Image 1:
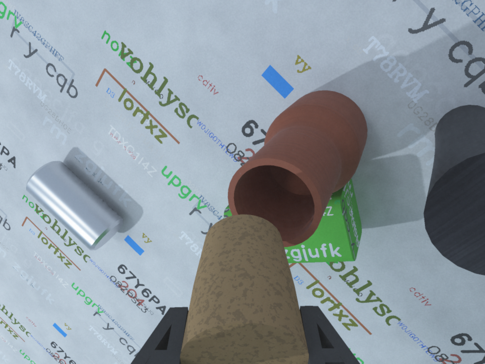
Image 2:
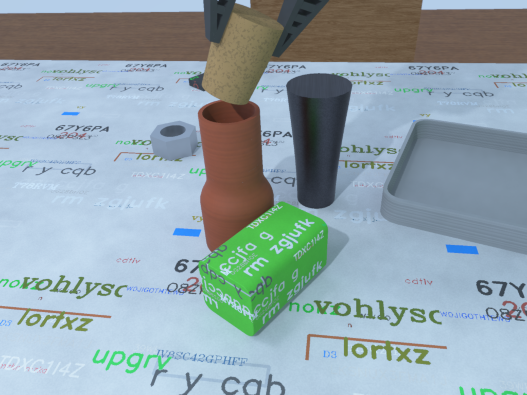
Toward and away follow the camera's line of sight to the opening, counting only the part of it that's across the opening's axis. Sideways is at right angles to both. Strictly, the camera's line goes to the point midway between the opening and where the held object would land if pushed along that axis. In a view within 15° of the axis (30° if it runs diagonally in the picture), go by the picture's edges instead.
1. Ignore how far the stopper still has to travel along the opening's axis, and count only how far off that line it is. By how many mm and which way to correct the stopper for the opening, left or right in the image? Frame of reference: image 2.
0.7 mm right

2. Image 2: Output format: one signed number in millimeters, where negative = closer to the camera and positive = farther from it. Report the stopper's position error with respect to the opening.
-8.9

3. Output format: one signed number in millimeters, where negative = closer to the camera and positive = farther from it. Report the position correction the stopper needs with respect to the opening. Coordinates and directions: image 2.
8.9

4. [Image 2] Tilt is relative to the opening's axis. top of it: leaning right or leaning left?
right
